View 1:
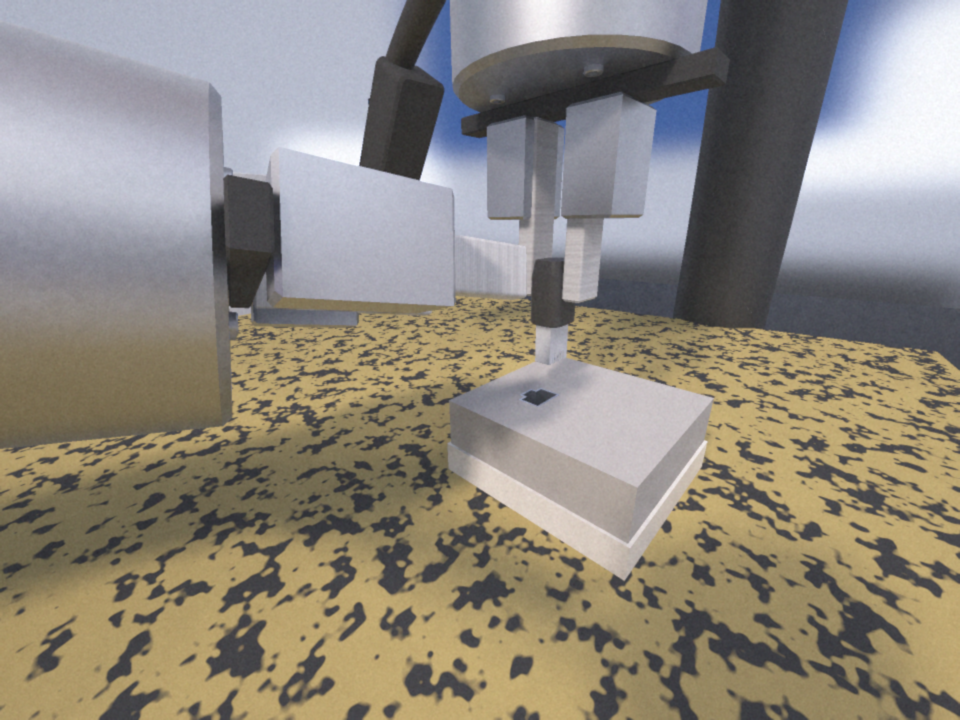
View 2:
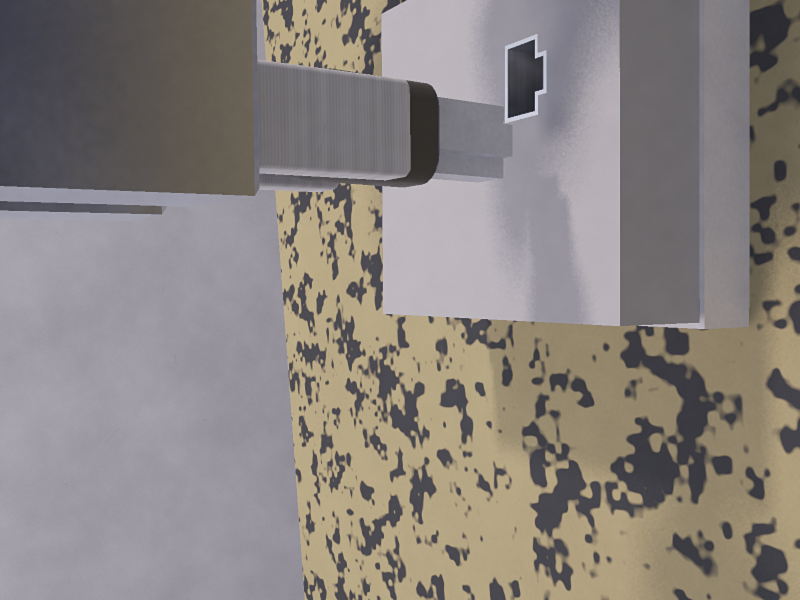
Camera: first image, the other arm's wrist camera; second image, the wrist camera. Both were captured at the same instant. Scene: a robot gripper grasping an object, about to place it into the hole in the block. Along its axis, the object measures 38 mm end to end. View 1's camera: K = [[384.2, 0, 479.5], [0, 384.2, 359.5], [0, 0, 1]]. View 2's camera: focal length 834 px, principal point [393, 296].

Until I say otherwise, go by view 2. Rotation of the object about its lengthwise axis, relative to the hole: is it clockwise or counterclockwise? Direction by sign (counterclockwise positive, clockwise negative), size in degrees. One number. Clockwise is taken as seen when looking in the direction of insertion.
-0.7
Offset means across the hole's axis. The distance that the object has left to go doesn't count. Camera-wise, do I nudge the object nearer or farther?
farther
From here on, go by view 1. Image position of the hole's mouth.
[539, 397]
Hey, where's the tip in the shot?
[550, 359]
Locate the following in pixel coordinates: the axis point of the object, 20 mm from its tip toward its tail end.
[553, 309]
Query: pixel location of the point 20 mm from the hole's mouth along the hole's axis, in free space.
[542, 346]
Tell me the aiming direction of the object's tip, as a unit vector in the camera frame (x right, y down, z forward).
[0.03, 0.94, 0.35]
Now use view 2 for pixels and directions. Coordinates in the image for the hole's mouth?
[521, 79]
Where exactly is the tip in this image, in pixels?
[491, 145]
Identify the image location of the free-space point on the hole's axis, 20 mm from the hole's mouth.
[426, 64]
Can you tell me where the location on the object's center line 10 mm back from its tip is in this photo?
[442, 139]
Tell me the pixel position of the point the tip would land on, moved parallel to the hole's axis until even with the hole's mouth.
[538, 150]
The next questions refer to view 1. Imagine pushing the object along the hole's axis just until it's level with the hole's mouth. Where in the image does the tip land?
[549, 383]
